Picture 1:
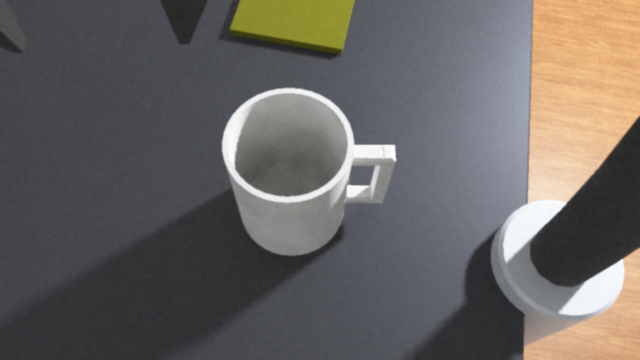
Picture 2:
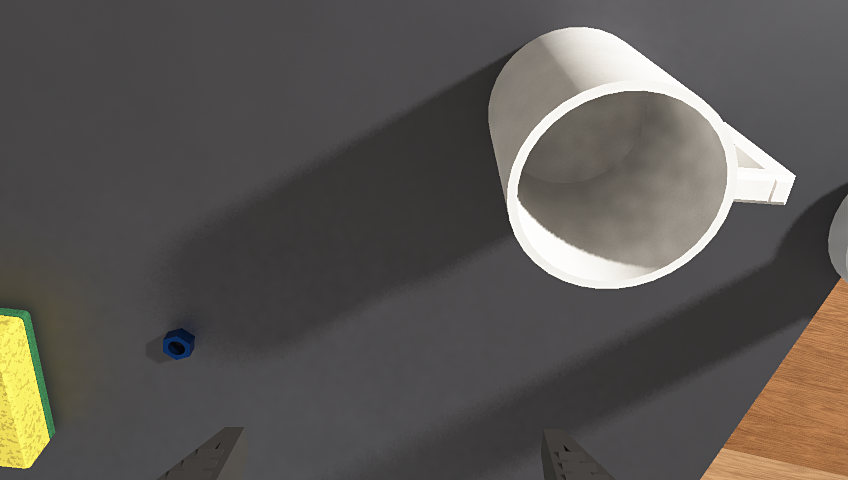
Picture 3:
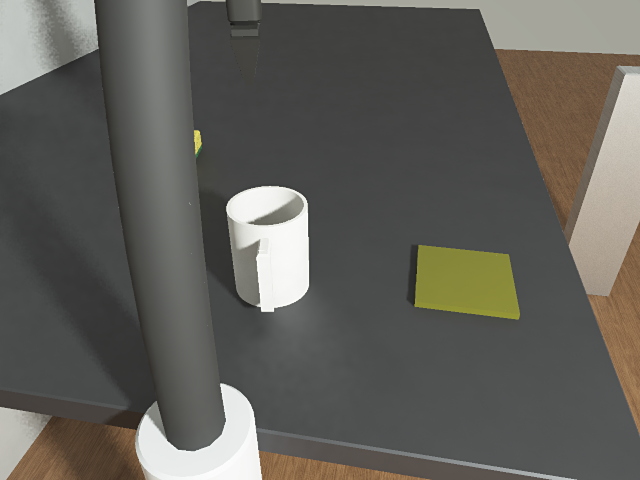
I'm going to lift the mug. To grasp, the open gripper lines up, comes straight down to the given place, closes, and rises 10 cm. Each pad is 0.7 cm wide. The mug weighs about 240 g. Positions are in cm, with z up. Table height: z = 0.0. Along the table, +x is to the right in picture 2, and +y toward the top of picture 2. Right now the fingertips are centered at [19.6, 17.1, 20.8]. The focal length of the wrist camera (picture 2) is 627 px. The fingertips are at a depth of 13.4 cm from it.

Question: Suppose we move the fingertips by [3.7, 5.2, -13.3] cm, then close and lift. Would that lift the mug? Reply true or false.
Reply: false
